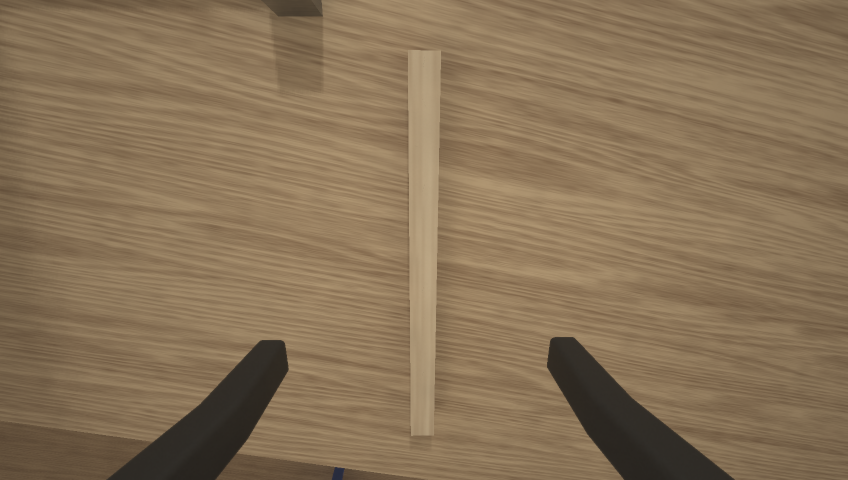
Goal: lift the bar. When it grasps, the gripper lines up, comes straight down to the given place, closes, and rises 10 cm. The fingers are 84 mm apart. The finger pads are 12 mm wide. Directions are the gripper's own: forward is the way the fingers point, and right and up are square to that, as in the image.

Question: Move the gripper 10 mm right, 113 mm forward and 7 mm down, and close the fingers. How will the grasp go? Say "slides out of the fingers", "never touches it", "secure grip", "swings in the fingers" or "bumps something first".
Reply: secure grip

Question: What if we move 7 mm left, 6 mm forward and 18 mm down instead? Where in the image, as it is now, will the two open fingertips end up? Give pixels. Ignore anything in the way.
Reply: [281, 389] and [517, 386]
